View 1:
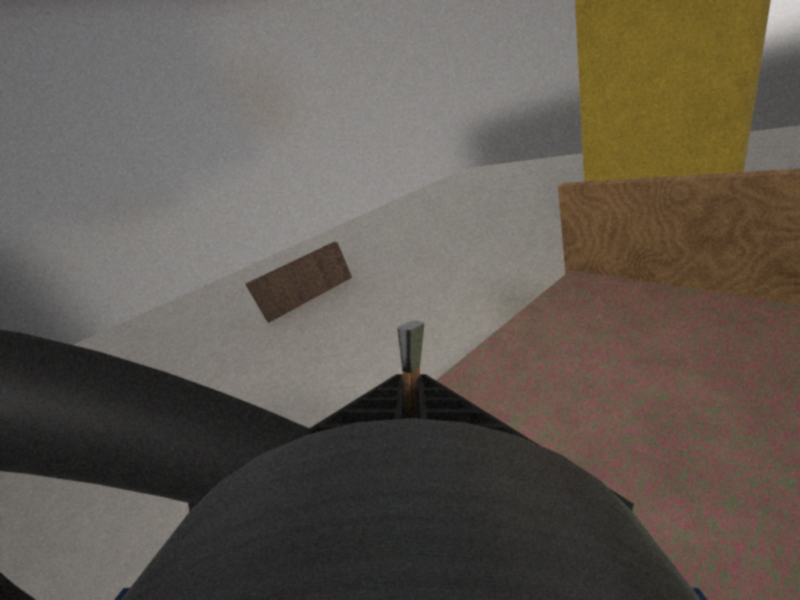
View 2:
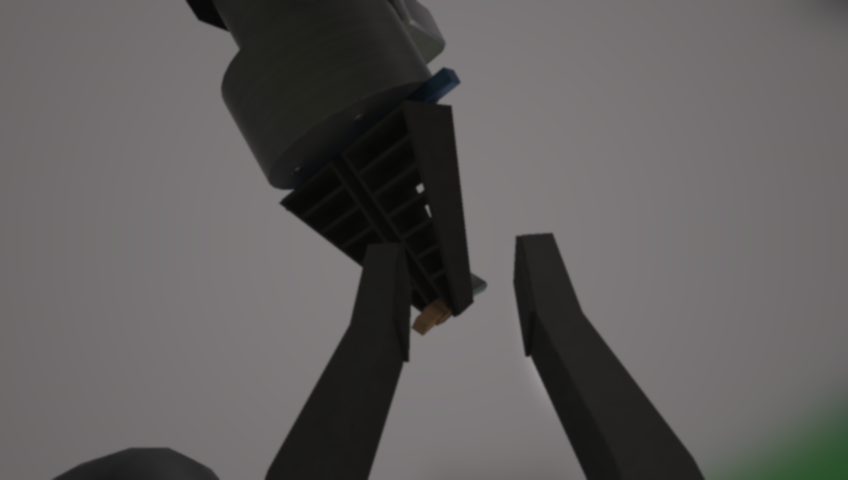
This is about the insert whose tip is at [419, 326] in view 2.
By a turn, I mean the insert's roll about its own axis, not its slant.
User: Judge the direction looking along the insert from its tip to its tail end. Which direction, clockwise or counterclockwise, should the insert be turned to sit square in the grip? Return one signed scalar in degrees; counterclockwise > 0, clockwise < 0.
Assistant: -31.6
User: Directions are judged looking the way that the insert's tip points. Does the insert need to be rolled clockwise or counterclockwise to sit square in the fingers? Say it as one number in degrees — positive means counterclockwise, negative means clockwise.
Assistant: 31.6
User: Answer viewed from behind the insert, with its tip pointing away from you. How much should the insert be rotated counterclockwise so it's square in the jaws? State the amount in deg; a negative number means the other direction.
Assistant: 31.6
